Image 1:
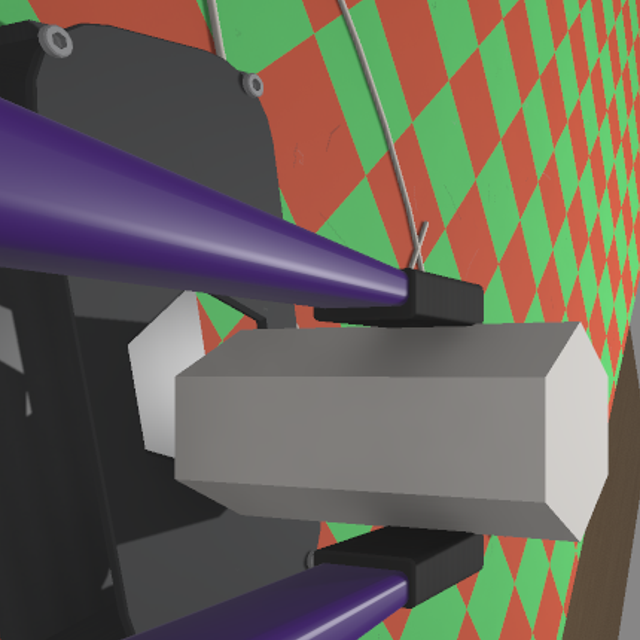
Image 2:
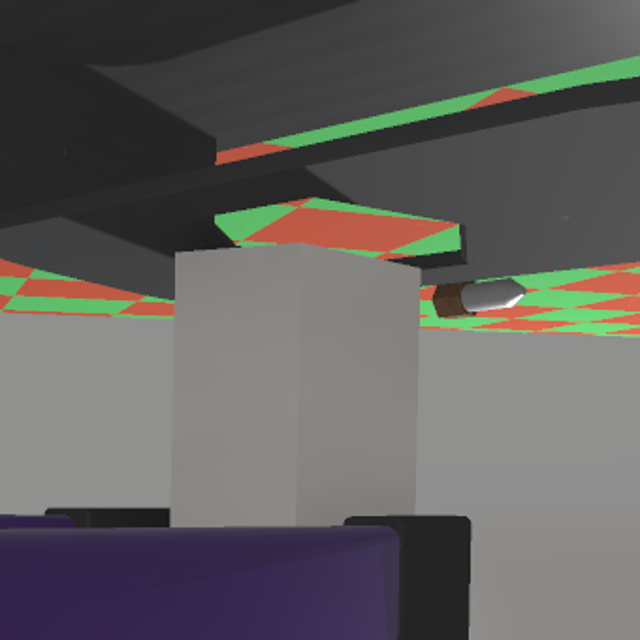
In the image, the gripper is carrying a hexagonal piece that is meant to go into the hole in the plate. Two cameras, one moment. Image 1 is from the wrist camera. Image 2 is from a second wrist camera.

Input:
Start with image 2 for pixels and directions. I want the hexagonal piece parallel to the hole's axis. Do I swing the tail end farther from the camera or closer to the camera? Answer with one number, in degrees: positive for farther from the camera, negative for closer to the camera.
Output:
0

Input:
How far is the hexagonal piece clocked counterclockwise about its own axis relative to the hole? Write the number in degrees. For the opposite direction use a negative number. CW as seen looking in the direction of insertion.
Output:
-11

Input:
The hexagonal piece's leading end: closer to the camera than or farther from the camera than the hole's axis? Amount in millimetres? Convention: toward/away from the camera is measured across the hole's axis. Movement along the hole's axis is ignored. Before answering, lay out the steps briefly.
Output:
Image 2: tip at [300, 276], hole at [339, 243]
Image 1: tip at [241, 422], hole at [211, 379]
Let g be the gap along the axis, d the offset away from image 2's camera, and s the offset to the right in image 2
s ≈ -5.8 mm
In image 2 it looks 5.3 mm out along the axis: 0.97 g + 0.25 d + 0.01 s = 5.3
In image 1 it looks 9.5 mm across the axis (down is positive): 0.47 d - 0.88 s = 9.5
Solving: g = 3.1 mm, d = 9.4 mm
Answer: 9.4 mm farther

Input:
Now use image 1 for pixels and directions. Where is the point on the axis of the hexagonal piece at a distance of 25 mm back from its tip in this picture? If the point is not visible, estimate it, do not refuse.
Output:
[335, 425]

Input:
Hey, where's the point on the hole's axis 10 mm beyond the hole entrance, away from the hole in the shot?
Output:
[248, 379]

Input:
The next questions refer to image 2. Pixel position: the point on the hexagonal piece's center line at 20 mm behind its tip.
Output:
[297, 402]

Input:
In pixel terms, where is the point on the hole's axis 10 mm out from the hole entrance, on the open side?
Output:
[337, 310]

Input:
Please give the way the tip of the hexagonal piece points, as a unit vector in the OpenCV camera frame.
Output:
[0.02, -1.00, -0.01]

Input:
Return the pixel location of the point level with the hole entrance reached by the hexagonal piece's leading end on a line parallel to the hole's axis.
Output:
[300, 256]

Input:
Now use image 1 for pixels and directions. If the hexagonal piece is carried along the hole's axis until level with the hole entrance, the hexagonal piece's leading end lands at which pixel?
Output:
[230, 422]
